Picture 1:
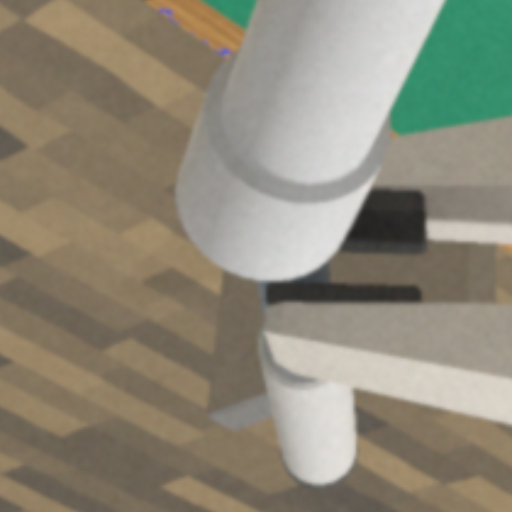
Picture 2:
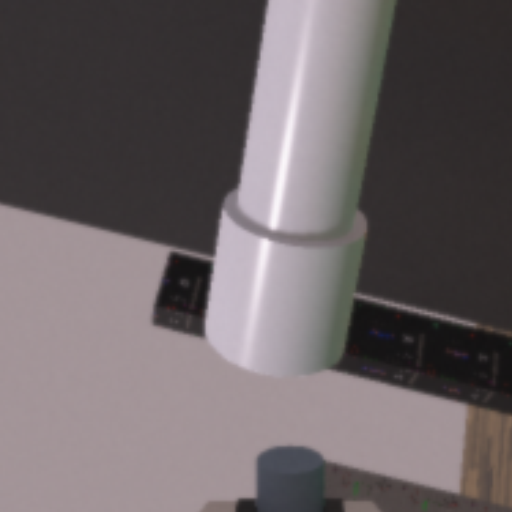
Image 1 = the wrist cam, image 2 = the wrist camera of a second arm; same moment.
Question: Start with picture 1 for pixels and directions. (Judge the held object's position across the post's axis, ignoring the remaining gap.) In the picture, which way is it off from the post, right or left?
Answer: left
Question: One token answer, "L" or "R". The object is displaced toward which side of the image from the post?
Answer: L
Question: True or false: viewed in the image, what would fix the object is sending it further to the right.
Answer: True
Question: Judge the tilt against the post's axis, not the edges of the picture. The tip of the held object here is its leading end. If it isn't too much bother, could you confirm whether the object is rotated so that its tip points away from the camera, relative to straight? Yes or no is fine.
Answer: No
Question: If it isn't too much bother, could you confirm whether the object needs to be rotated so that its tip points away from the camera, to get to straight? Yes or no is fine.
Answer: Yes
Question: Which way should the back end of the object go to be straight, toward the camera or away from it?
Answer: Toward the camera, by 6°.
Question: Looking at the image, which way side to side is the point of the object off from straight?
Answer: Left
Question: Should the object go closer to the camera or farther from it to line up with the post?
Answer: Farther
